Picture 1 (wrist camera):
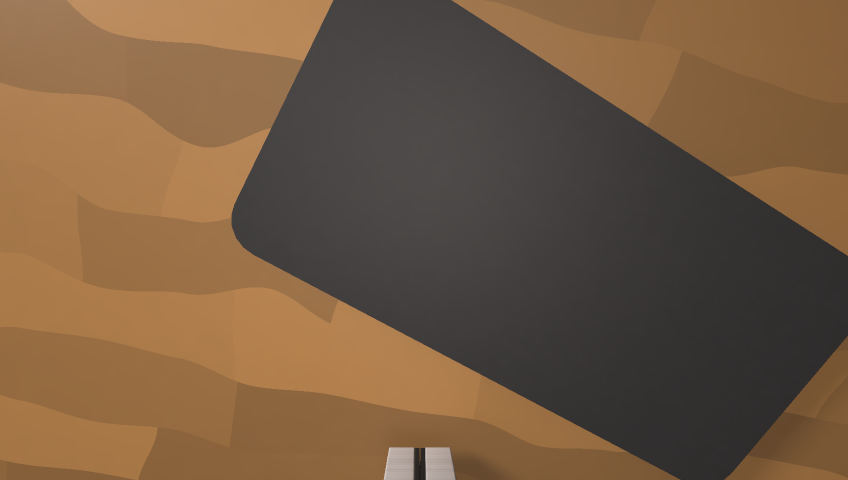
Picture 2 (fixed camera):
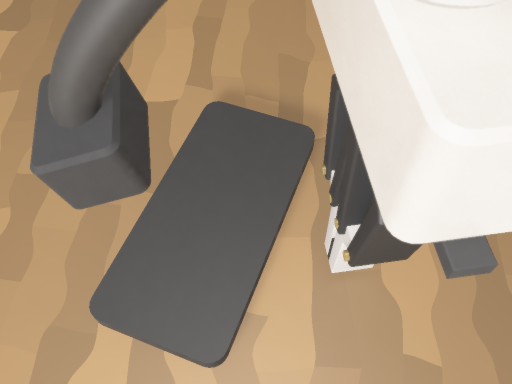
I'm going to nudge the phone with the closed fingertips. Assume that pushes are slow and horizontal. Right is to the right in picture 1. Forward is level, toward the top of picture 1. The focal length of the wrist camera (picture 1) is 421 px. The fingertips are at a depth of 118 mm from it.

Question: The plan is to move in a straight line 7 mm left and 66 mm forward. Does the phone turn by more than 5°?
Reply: Yes.
